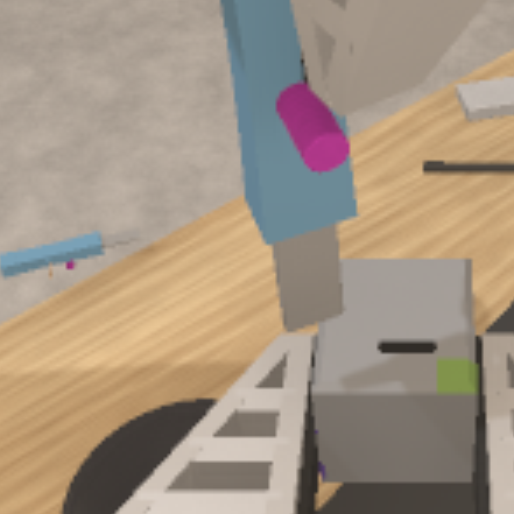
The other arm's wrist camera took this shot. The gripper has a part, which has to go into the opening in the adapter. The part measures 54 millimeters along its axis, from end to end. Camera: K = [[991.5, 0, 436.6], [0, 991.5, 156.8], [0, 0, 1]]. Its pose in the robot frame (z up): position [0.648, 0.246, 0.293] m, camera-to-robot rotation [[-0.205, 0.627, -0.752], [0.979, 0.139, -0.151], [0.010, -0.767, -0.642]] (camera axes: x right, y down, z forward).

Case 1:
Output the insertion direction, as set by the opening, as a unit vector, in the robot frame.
[-0.01, 0.00, -1.00]
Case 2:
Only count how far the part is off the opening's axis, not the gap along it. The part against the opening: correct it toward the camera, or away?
away
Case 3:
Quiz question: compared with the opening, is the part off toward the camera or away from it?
Toward it
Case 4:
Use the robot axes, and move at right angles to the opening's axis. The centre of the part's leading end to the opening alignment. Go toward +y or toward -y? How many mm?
7.7 mm +y
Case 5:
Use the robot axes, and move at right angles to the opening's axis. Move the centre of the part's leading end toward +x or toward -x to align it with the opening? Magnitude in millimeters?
6.4 mm -x
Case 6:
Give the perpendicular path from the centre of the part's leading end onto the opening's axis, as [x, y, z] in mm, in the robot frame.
[-6.4, 7.7, 0.0]
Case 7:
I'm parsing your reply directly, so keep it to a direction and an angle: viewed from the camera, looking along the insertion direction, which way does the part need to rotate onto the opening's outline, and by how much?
clockwise 24°
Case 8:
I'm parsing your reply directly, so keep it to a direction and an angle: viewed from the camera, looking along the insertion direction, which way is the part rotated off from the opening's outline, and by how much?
counterclockwise 24°
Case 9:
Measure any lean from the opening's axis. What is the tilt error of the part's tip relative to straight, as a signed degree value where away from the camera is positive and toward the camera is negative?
+2°
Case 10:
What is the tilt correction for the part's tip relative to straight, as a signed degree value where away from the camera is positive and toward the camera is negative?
-2°
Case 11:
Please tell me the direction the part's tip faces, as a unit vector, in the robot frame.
[-0.05, -0.01, -1.00]
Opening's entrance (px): (407,346)
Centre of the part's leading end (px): (313,318)
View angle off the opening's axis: 39°
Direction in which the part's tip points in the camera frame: [-0.01, 0.73, 0.68]
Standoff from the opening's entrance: 10.0 mm
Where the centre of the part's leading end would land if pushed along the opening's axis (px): (320,382)
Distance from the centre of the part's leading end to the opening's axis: 10.0 mm
